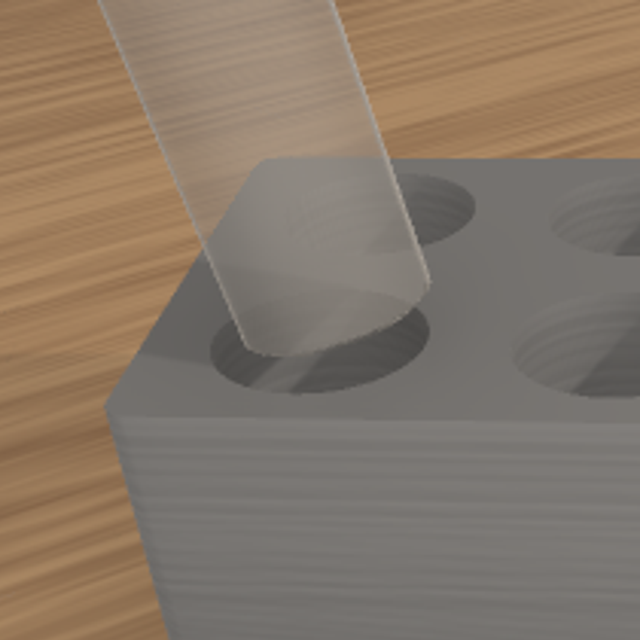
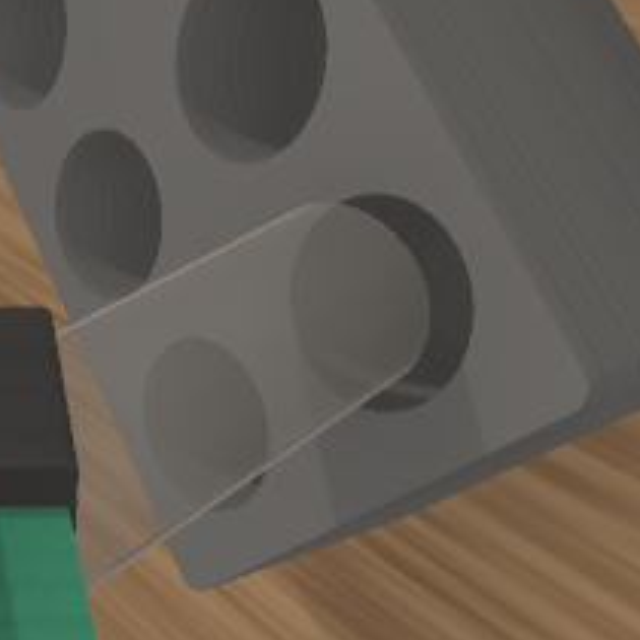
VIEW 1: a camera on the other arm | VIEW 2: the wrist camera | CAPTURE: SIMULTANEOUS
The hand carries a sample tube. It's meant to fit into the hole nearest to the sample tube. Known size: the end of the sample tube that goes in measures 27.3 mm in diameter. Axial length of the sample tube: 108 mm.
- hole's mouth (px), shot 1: (320, 339)
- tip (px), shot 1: (339, 315)
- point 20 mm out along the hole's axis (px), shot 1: (296, 201)
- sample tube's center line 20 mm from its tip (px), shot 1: (285, 176)
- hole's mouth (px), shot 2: (374, 304)
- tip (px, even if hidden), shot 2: (343, 295)
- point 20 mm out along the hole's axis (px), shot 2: (271, 327)
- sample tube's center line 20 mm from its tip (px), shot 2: (251, 350)
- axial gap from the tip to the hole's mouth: 3 mm
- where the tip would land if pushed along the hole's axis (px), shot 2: (357, 292)
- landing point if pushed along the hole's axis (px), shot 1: (342, 334)
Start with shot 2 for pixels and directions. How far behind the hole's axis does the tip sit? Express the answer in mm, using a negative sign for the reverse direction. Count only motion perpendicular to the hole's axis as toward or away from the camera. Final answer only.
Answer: 2
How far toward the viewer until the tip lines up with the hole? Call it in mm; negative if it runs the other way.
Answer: 2
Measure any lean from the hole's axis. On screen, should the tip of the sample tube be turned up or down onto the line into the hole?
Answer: down
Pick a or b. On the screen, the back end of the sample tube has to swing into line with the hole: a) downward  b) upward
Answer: b
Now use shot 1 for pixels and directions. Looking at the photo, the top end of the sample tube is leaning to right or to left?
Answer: left
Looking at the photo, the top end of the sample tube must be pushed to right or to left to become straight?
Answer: right
